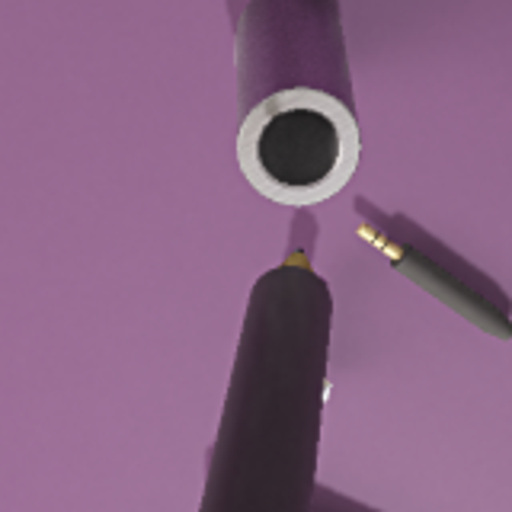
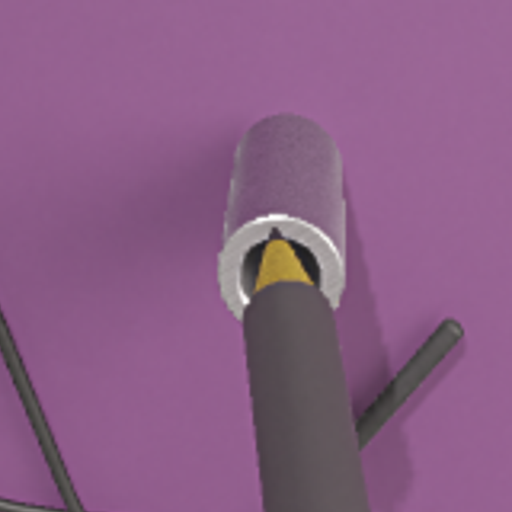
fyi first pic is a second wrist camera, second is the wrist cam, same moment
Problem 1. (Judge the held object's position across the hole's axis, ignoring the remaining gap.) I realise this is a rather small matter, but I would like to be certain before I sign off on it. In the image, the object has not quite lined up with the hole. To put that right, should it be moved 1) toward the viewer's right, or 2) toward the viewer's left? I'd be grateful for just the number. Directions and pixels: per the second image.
1
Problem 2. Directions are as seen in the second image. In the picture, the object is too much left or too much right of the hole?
Too much left
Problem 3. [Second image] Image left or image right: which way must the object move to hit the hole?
Image right
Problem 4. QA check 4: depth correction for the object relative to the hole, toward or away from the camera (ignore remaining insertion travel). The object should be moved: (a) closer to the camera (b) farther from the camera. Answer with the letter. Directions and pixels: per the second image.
b
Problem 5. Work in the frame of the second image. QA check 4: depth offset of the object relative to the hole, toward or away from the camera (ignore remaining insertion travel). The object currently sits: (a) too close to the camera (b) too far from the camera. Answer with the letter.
a
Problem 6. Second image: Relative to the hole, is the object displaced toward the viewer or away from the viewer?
Toward the viewer
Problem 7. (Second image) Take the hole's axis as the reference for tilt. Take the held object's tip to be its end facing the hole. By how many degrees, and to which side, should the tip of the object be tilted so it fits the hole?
7.3° to the right
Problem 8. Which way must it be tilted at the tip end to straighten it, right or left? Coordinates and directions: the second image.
right
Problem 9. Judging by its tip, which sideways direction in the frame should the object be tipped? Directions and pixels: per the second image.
Right
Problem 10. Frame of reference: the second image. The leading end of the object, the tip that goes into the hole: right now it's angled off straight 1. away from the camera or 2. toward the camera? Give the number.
2
